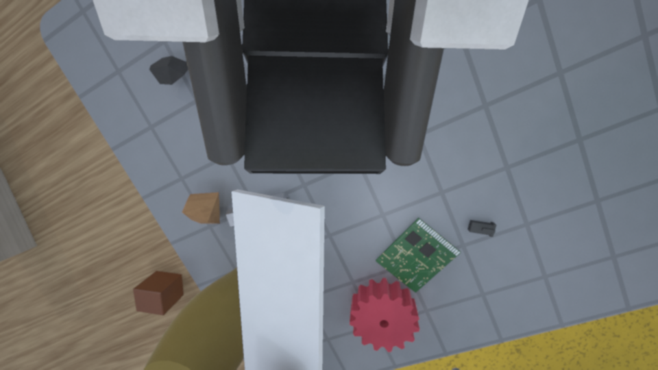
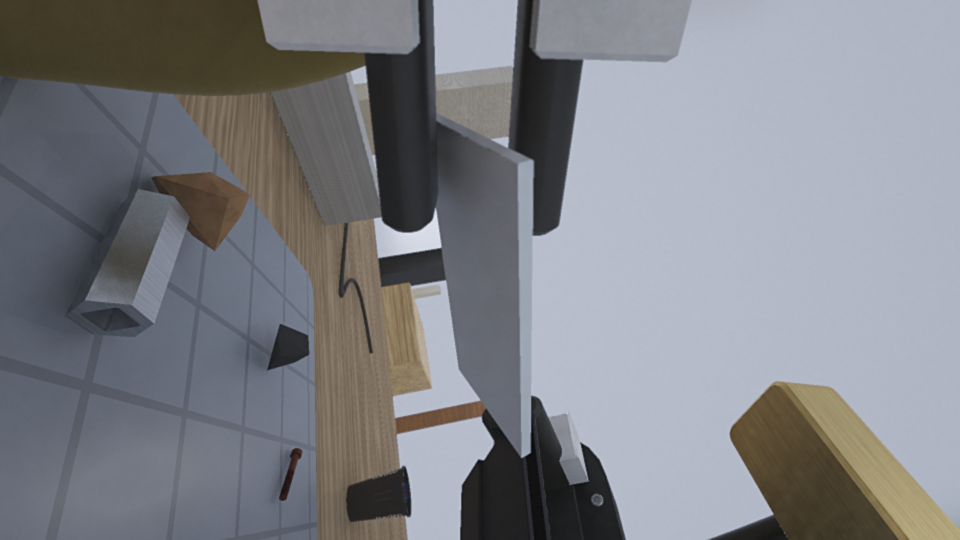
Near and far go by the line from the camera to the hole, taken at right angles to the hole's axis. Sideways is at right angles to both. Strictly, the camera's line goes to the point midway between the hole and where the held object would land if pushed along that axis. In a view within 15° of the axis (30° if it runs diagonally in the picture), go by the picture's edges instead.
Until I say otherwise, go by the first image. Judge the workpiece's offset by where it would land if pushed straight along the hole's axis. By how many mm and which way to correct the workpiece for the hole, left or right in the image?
13.3 mm right
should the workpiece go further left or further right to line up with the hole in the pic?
further right
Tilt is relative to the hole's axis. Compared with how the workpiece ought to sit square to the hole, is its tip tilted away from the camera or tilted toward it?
Toward it
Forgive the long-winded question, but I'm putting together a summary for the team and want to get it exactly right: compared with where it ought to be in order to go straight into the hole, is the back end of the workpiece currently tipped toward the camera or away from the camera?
Away
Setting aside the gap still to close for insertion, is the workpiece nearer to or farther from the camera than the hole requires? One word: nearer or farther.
farther
